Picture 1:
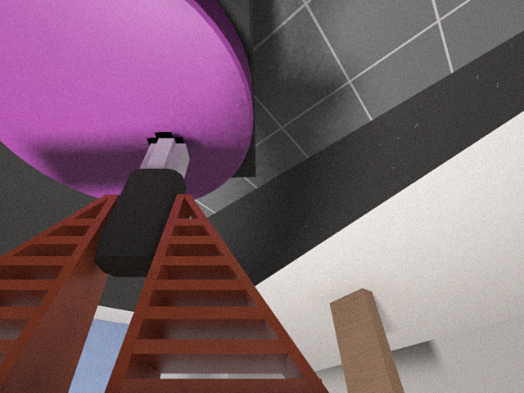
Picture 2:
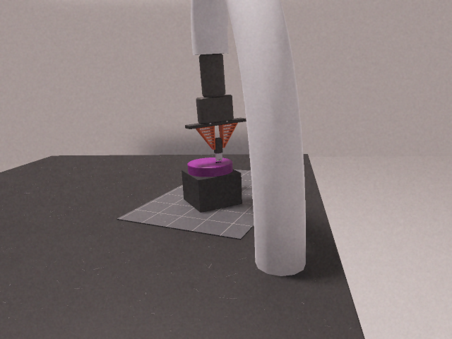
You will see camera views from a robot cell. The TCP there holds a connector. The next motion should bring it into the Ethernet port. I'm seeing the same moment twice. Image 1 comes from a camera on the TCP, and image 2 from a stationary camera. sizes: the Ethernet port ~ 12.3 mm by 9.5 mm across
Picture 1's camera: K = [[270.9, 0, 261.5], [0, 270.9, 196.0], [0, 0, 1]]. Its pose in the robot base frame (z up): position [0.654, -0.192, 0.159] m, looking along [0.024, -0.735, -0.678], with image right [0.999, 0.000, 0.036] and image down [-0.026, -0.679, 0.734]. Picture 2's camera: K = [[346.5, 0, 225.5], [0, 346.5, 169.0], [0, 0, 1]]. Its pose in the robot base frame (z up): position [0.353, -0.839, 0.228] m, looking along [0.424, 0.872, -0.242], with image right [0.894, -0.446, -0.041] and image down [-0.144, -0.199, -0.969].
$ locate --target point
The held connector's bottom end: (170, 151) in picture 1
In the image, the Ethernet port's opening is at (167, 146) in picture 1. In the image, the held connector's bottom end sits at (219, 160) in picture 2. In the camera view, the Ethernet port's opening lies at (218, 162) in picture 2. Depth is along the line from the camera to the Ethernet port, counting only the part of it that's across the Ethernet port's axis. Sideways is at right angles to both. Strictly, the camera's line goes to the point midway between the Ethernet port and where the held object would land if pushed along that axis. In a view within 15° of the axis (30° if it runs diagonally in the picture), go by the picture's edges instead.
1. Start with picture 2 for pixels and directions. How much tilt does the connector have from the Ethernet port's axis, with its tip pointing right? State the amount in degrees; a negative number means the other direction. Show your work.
Tip at (219, 160)
30 mm back along its center line: (217, 145)
If it were straight, that would be at (218, 145)
The difference has a component of 0.5 px left
At about 0.53 px/mm, that's 0.5 / 0.53 = 0.9 mm
Its back end leans asin(0.9 / 30) = 2° that way, so its tip points right
Answer: 2

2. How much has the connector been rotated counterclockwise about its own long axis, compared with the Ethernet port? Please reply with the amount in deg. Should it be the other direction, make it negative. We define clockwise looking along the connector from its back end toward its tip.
0

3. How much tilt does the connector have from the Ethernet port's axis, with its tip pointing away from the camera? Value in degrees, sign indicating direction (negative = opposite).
1

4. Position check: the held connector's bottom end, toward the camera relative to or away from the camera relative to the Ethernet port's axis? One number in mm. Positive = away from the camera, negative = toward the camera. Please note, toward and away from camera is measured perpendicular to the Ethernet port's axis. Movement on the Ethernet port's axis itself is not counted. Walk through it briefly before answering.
Picture 2: tip at (219, 160), Ethernet port at (218, 162)
Picture 1: tip at (170, 151), Ethernet port at (167, 146)
Let g be the gap along the axis, d the offset away from picture 2's camera, and s the offset to the right in picture 2
s ≈ 1.6 mm
In picture 2 it looks 3.3 mm out along the axis: 0.98 g + 0.22 d = 3.3
In picture 1 it looks 1.2 mm out along the axis: 0.64 g - 0.77 d - 0.04 s = 1.2
Solving: g = 3.1 mm, d = 1.0 mm
Answer: 1.0
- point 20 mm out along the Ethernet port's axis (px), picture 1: (153, 186)
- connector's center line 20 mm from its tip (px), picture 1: (155, 193)
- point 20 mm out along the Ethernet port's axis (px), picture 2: (217, 152)
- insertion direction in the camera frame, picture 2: [0.04, 0.97, 0.24]
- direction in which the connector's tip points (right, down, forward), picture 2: [0.07, 0.96, 0.26]
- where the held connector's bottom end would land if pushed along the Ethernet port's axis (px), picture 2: (219, 162)
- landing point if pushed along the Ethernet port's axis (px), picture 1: (172, 145)

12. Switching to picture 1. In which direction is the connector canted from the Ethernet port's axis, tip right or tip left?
right

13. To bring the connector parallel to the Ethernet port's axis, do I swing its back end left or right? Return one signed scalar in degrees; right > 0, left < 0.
2
